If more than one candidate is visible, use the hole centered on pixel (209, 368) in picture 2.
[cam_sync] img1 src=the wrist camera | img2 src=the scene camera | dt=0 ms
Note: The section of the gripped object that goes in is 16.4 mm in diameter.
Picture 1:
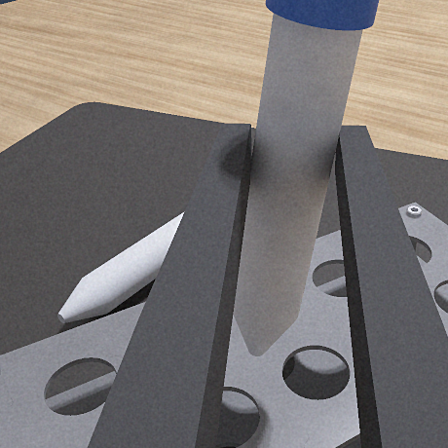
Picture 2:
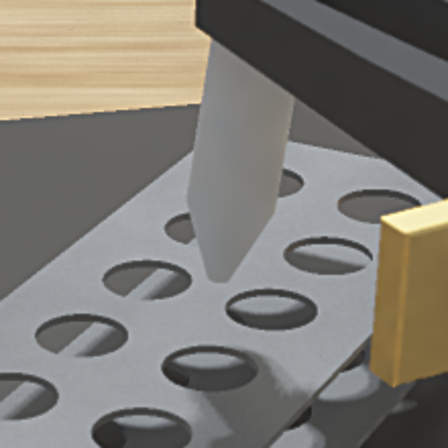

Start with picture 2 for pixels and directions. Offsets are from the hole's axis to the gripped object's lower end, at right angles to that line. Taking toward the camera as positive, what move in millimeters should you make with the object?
12.5 mm

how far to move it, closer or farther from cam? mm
closer, 12.5 mm

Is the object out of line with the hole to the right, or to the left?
right

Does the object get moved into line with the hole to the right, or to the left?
left

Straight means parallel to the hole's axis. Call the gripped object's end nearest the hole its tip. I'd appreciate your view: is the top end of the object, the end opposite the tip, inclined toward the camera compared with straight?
No

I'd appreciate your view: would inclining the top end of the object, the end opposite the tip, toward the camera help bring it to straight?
Yes

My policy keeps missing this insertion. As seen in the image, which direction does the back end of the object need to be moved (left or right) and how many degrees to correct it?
Left, 7 degrees
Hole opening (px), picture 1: [223, 417]
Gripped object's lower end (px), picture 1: [256, 349]
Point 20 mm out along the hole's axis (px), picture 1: [219, 358]
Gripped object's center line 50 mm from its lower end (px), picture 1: [288, 177]
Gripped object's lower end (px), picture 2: [218, 279]
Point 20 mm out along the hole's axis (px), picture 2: [212, 270]
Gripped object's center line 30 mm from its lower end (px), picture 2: [243, 125]
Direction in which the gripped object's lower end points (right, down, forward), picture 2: [-0.09, 0.89, 0.44]
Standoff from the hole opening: 12.0 mm
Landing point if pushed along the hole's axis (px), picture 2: [216, 336]
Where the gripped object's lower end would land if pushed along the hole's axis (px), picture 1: [257, 383]
